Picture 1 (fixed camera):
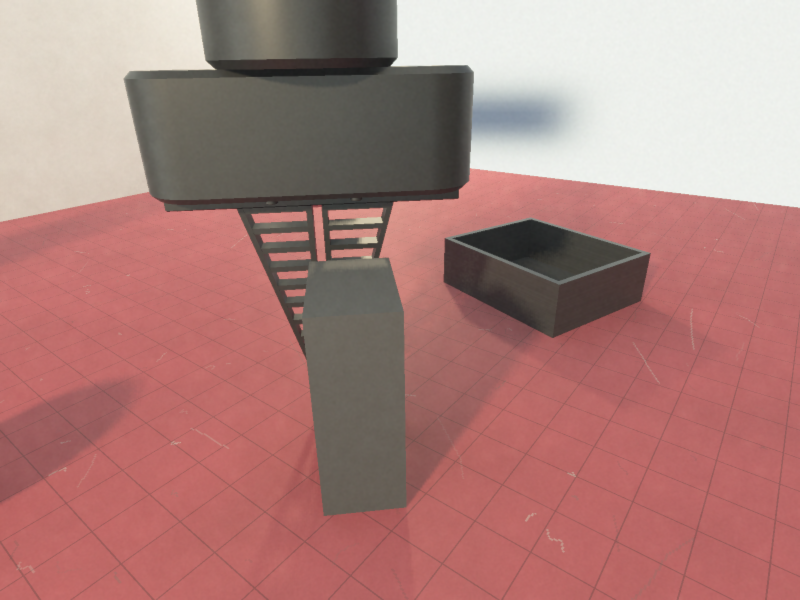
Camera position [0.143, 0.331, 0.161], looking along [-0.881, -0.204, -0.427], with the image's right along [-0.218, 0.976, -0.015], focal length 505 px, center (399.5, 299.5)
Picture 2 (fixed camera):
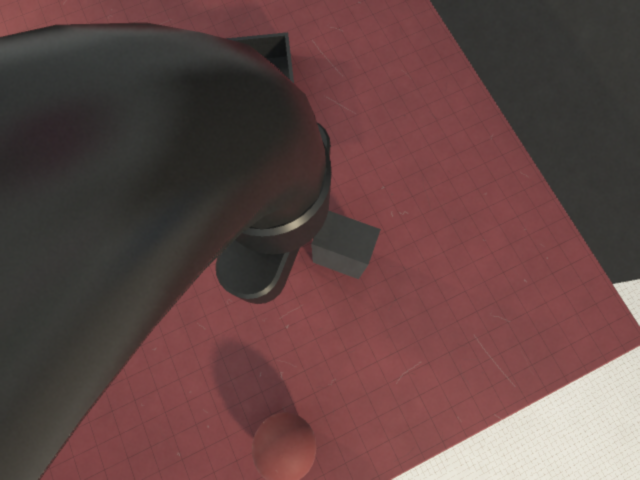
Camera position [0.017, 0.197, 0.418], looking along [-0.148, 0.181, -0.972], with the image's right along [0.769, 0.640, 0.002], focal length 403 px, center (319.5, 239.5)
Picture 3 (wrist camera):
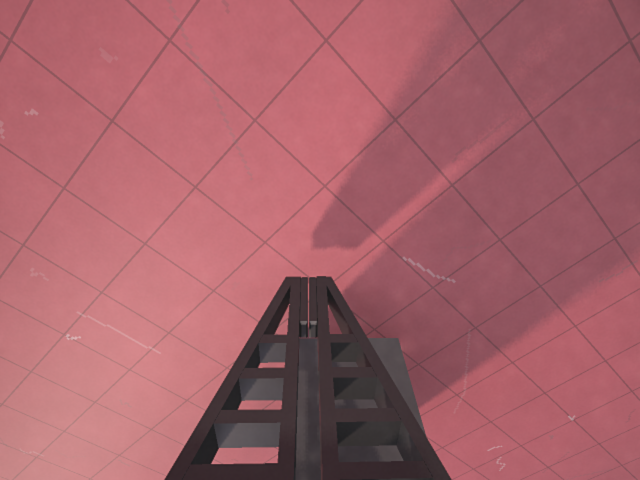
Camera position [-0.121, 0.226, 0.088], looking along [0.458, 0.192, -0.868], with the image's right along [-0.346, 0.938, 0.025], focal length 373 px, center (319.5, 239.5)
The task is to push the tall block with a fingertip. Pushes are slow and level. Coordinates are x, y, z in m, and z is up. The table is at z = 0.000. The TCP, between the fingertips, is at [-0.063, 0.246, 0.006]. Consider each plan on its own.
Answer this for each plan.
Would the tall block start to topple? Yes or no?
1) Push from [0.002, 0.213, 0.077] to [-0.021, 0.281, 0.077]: Yes
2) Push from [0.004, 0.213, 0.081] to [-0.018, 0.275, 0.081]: Yes
